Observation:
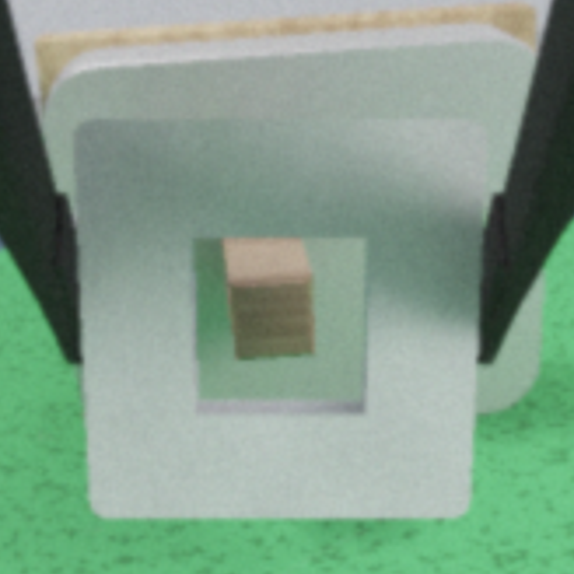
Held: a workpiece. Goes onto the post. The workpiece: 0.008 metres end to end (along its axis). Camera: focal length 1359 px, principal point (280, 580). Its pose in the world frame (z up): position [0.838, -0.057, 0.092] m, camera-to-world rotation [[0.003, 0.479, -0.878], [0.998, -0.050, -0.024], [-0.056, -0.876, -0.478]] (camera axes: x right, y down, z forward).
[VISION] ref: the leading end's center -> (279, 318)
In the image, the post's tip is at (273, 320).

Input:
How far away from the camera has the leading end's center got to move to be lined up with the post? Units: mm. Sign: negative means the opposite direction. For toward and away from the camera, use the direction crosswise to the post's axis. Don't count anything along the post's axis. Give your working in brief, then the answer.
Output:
Leading end at (279, 318), post at (273, 320)
Gap along the axis ≈ 24.9 mm
Pushed straight on, it lands at (267, 266)
Its miss has a component of 54.1 px toward the camera
Scale that way ≈ 6.68 px/mm
Offset = 54.1 / 6.68 = 8.1 mm
Answer: 8.1

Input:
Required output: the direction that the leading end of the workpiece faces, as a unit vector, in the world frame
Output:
[-0.99, -0.01, -0.16]

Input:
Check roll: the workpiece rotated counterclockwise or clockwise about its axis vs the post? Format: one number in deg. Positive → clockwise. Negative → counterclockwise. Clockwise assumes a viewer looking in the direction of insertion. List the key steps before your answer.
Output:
Across its leading end, its midline runs from (90, 318) to (469, 318)
Matched to the post, that would run from (91, 330) to (469, 306)
So it's rolled about 4° clockwise
Answer: 4

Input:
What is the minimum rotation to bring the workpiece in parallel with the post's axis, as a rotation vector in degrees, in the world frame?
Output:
[-1, 9, 3]

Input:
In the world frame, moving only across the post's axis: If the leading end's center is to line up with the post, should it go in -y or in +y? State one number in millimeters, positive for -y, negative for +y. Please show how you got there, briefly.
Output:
Move right ≈ -0.9 mm, along [-0.07, 0.99, 0.16]
Move away from the camera ≈ 8.1 mm, along [-0.01, 0.16, -0.99]
y: -0.9 × 0.99 + 8.1 × 0.16 = 0.4 mm
Answer: -0.4

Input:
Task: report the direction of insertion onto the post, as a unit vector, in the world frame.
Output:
[-1.00, -0.07, 0.00]

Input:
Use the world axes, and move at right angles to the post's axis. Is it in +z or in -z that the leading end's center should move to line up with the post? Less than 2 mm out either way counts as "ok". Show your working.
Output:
Move right ≈ -0.9 mm, along [-0.07, 0.99, 0.16]
Move away from the camera ≈ 8.1 mm, along [-0.01, 0.16, -0.99]
z: -0.9 × 0.16 + 8.1 × -0.99 = -8.2 mm
Answer: -z

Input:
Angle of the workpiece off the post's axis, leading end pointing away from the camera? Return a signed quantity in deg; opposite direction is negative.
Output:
10

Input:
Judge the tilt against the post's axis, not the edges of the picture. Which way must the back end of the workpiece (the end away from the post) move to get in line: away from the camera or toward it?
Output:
Away from the camera
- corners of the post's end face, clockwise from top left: (235, 287), (308, 282), (311, 352), (240, 357)
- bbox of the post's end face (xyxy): [235, 282, 311, 357]
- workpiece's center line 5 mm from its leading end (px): (279, 324)
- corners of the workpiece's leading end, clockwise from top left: (81, 118), (478, 118), (460, 500), (99, 500)
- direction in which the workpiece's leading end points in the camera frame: [0.00, -0.33, 0.94]
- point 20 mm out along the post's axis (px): (283, 365)
